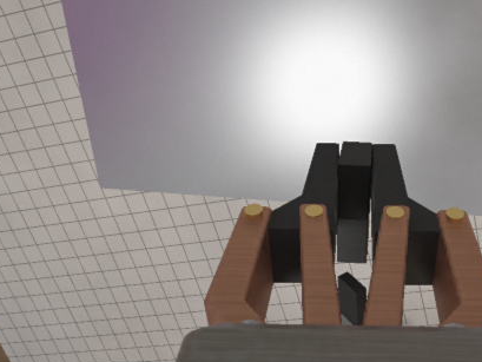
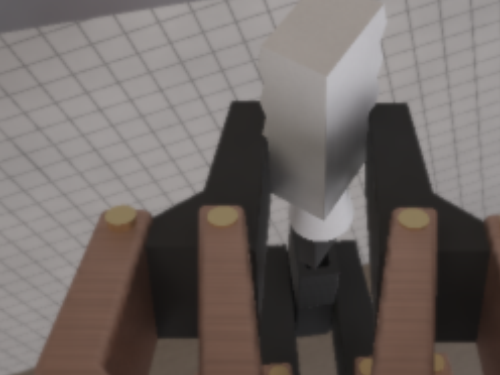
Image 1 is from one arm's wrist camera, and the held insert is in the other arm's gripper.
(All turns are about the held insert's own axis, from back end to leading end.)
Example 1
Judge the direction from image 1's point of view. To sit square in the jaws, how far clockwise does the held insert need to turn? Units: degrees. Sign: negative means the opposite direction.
+31

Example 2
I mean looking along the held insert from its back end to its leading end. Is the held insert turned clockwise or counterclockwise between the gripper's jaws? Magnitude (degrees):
Clockwise, 31°

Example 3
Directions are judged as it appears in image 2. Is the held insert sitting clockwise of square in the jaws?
Yes
